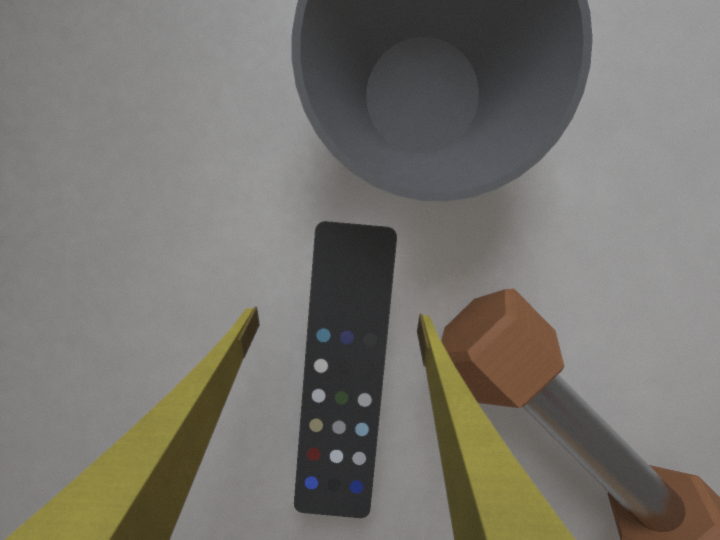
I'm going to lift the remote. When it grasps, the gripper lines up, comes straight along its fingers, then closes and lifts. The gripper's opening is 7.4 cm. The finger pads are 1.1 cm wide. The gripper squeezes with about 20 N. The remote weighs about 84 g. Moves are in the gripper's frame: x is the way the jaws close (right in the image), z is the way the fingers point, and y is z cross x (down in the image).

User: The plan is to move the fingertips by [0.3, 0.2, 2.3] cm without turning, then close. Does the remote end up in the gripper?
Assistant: Yes

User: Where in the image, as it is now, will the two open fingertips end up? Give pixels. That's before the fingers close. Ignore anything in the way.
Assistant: [278, 293] and [418, 299]

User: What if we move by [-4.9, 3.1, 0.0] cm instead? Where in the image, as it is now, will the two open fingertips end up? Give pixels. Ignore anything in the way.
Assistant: [171, 360] and [315, 366]

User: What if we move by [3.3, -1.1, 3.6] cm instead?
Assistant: [336, 261] and [472, 266]

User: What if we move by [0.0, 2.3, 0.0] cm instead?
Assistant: [264, 352] and [412, 358]

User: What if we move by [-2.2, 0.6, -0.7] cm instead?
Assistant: [207, 333] and [369, 340]
